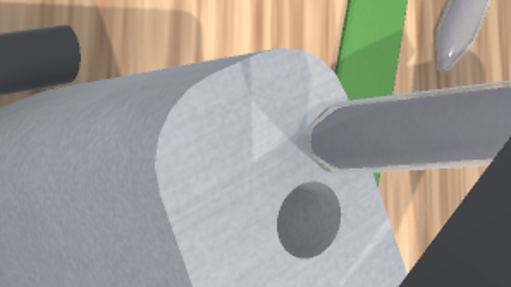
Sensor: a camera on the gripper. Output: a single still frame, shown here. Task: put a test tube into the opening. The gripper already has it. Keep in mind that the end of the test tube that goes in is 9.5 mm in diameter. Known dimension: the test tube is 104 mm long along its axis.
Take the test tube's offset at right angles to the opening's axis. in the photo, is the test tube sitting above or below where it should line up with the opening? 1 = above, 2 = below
1
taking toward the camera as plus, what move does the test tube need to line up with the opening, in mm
-2.3 mm
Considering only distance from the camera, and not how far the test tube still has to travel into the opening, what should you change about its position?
Move it farther from the camera
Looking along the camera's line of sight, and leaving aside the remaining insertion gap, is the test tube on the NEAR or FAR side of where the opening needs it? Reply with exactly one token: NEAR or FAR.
NEAR
